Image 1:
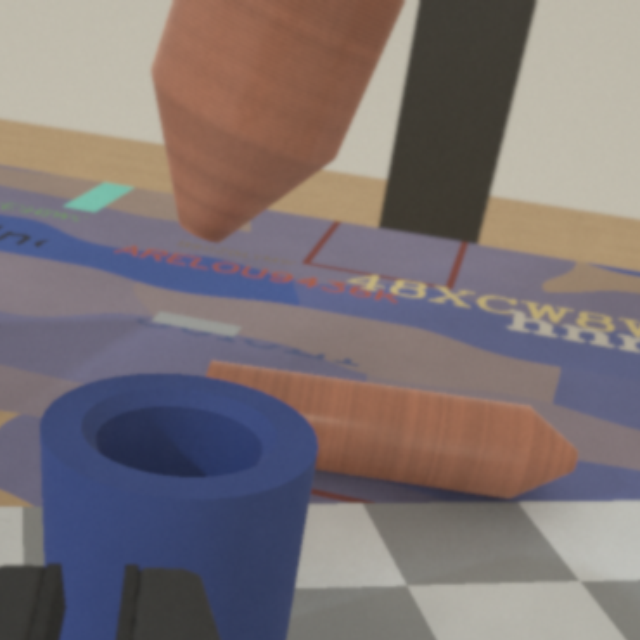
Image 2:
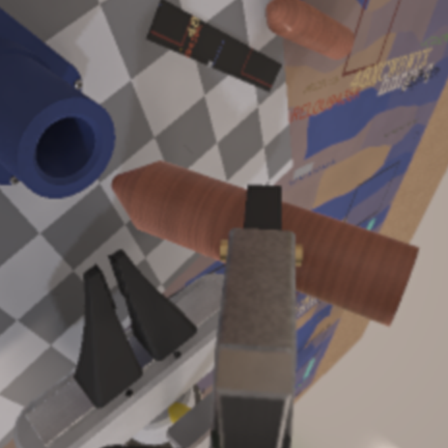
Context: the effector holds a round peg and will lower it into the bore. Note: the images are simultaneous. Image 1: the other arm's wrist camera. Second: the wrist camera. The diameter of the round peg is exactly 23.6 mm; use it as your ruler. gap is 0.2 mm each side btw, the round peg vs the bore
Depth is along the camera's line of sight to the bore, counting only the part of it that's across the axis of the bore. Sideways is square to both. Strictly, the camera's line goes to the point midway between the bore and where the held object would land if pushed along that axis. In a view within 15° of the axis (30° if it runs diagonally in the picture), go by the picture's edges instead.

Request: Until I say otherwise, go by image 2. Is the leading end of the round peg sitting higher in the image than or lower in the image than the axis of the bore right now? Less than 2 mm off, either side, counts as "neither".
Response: neither

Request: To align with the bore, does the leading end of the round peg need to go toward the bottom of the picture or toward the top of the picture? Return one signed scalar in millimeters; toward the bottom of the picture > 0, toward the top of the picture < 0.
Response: +1

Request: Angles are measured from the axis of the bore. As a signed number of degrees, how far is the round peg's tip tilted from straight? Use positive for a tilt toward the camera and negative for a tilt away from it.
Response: +8°

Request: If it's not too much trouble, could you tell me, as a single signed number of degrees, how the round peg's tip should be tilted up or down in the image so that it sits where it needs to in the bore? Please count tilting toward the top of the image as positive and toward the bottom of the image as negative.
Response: +16°

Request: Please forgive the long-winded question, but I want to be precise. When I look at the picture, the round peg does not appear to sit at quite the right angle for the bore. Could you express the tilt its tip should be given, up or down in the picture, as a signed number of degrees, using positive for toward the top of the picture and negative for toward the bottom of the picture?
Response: +16°
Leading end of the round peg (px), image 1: (200, 231)
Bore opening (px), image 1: (180, 429)
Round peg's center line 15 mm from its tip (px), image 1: (248, 105)
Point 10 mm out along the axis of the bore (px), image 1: (184, 361)
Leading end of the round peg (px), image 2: (116, 182)
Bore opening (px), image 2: (69, 150)
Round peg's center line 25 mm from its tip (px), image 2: (181, 206)
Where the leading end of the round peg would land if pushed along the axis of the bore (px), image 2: (71, 147)
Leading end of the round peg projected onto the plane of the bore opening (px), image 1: (186, 427)

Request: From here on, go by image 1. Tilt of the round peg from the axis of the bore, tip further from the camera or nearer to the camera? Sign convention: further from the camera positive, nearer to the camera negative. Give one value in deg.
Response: +1
